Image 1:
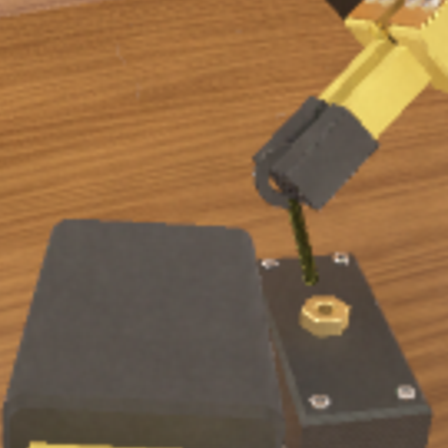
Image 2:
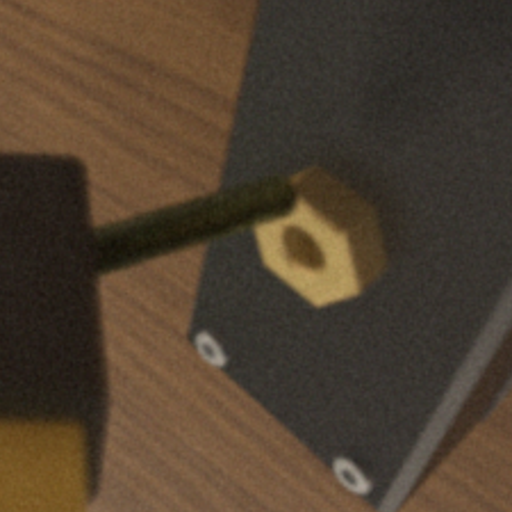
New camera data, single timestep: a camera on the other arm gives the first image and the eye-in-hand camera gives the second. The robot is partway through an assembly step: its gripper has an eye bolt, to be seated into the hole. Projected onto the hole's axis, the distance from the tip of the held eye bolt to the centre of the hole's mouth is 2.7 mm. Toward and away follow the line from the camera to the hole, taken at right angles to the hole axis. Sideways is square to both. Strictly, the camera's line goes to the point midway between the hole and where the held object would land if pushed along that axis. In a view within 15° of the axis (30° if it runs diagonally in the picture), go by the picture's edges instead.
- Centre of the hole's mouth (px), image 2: (299,250)

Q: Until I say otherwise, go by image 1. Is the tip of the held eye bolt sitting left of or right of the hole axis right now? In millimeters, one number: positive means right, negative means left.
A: -4.0

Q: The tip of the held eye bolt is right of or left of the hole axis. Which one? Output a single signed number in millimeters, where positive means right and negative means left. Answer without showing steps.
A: -4.0
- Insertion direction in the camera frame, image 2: [0.75, -0.47, 0.48]
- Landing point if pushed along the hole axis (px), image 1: (311,290)
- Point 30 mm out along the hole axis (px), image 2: (63,448)
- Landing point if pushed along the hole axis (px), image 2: (303,179)

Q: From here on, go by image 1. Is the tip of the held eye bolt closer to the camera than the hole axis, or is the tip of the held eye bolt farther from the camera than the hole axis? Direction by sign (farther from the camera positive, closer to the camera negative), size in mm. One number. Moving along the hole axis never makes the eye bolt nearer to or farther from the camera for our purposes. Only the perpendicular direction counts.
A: 7.8

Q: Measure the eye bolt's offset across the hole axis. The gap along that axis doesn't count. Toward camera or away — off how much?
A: 7.8 mm away from the camera.
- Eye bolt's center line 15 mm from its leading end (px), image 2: (143,237)
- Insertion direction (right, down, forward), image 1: [0.00, 0.81, 0.59]
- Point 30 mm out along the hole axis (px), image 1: (333,206)

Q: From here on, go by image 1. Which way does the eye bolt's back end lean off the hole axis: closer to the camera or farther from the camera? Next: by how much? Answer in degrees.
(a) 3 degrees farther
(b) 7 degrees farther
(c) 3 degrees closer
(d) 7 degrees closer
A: b
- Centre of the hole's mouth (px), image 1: (325,308)
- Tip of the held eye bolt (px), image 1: (312,282)
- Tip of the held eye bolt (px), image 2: (283,195)
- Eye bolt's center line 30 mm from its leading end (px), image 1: (287,177)
